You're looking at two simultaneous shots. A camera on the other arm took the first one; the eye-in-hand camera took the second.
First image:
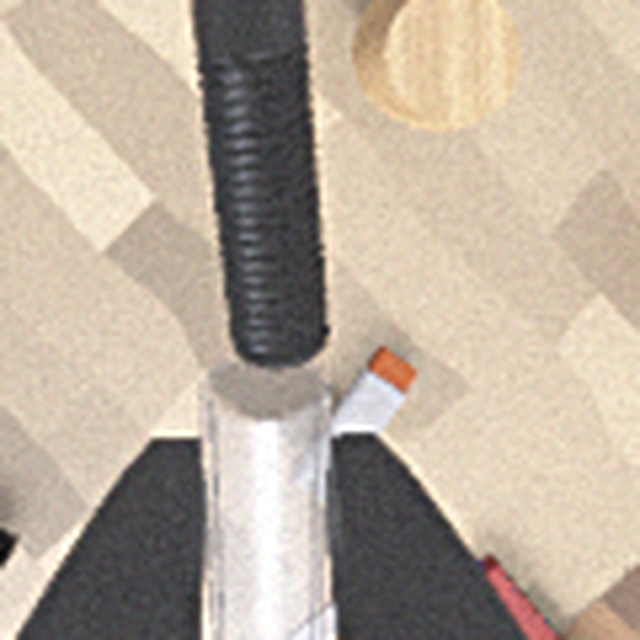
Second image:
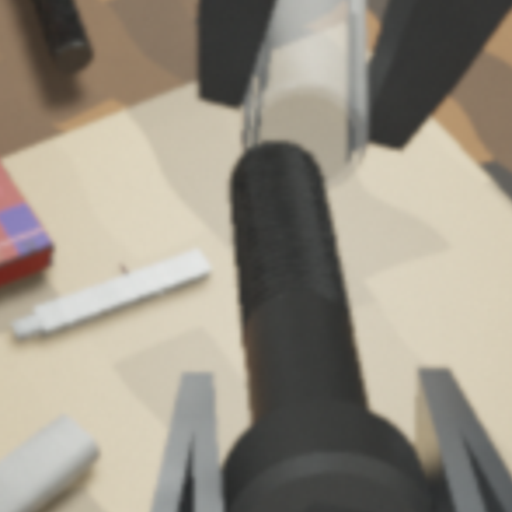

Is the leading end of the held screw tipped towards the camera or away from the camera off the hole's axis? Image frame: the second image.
away

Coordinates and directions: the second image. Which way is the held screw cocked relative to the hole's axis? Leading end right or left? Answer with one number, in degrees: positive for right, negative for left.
-5

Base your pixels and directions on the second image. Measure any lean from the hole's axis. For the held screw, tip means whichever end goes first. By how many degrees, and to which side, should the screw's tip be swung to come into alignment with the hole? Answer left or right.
5 degrees, right

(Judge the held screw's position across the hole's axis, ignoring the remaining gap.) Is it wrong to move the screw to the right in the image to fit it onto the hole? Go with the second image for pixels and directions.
No

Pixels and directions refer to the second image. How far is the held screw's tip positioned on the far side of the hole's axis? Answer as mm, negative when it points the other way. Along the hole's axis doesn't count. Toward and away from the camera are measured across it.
4.2
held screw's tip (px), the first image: (280, 340)
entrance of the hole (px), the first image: (263, 385)
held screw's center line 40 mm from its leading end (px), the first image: (250, 32)
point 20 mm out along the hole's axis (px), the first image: (260, 232)
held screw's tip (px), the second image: (275, 182)
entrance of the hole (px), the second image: (303, 140)
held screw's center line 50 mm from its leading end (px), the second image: (306, 392)
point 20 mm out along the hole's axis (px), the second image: (299, 223)
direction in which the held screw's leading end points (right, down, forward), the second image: [0.04, -0.44, 0.90]
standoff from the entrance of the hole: 3.2 mm
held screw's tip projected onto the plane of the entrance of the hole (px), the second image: (276, 169)
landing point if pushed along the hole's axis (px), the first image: (281, 363)
